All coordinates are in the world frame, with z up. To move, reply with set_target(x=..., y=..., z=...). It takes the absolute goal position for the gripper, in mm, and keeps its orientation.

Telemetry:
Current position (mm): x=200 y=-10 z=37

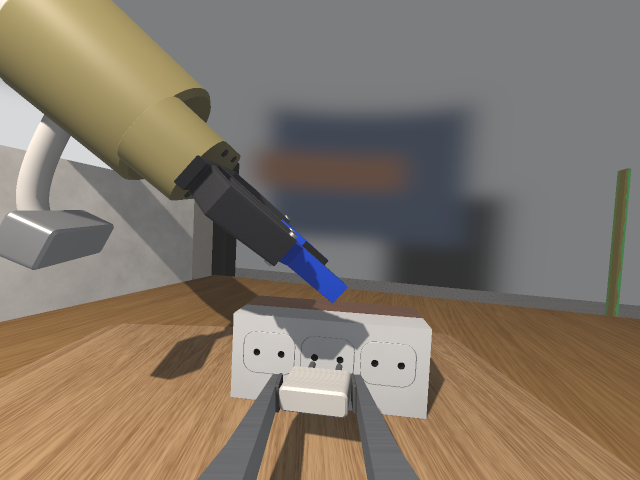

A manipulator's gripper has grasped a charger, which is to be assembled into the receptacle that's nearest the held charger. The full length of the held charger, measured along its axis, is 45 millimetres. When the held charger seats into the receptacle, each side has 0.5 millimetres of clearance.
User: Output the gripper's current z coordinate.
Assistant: 37
